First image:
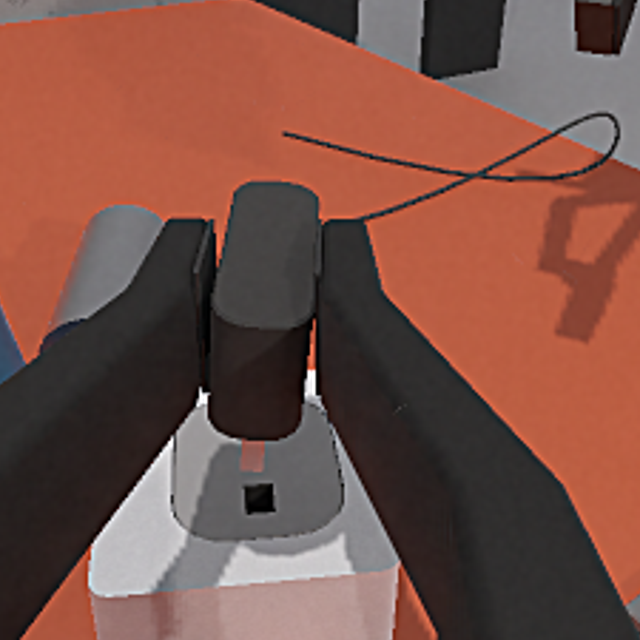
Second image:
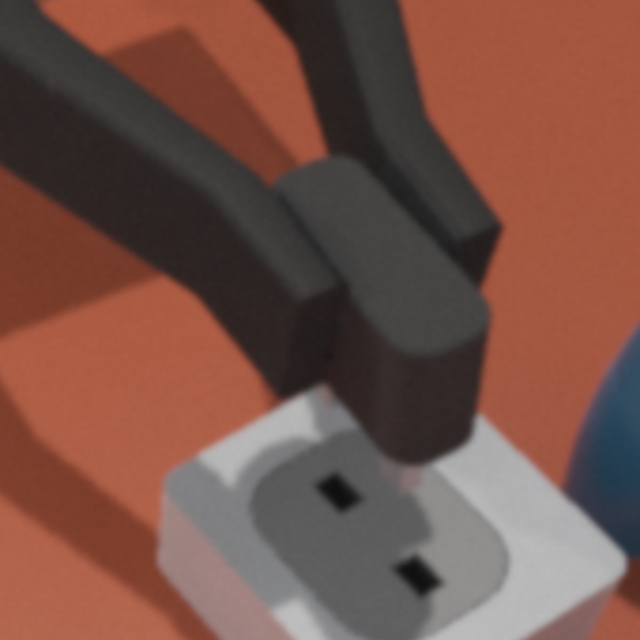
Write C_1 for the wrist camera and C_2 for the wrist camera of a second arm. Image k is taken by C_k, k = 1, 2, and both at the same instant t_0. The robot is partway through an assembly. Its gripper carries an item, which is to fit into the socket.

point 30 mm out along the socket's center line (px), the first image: (253, 345)
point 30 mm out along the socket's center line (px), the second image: (408, 421)
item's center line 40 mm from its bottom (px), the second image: (376, 252)
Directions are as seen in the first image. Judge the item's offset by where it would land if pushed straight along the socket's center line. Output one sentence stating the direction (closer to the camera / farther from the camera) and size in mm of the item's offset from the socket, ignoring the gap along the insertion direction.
The item is 8.1 mm closer to the camera.
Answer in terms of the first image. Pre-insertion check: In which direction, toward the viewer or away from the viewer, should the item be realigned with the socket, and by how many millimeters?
Away from the viewer, 8.1 mm
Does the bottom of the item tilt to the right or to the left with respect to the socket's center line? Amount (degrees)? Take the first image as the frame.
left, 4°
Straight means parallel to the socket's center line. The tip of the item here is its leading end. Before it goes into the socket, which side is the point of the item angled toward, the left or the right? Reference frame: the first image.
It's angled toward the left.
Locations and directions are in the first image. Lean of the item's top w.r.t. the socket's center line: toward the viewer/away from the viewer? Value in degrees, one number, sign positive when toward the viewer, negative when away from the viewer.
5
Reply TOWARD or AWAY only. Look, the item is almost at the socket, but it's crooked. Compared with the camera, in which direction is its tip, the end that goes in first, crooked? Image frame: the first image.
AWAY
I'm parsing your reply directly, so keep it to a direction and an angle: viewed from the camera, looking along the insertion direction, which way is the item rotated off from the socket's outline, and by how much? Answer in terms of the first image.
clockwise 8°
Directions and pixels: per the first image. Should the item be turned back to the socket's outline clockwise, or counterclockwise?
counterclockwise
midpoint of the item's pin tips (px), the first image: (257, 418)
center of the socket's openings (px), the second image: (378, 533)
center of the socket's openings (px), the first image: (256, 461)
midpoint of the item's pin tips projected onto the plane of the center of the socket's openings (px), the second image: (349, 503)
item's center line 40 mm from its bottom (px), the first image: (270, 247)
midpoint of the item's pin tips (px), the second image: (364, 436)
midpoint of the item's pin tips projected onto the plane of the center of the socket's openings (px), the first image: (258, 488)
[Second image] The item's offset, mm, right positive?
-6.3 mm
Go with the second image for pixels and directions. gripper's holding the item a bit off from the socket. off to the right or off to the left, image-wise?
to the left
